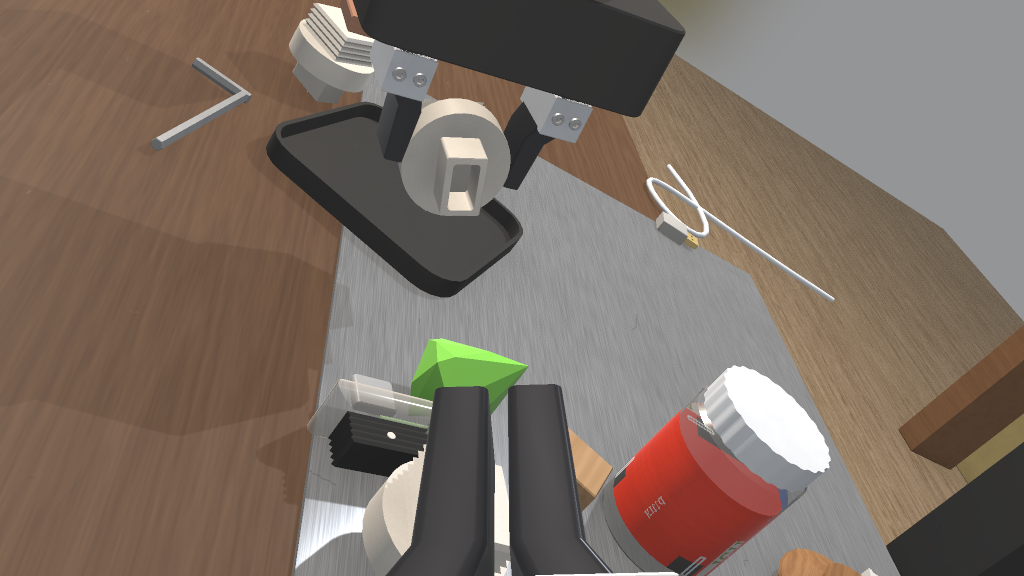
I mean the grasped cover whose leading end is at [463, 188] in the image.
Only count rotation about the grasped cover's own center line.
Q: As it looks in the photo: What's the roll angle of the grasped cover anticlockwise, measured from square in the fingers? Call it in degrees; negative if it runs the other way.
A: 14

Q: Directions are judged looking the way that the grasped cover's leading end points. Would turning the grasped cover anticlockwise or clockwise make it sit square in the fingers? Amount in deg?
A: anticlockwise, 14 degrees

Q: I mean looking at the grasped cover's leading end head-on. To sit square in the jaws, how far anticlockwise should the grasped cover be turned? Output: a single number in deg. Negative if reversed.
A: -14

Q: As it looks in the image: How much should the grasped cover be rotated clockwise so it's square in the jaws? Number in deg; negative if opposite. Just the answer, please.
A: 14
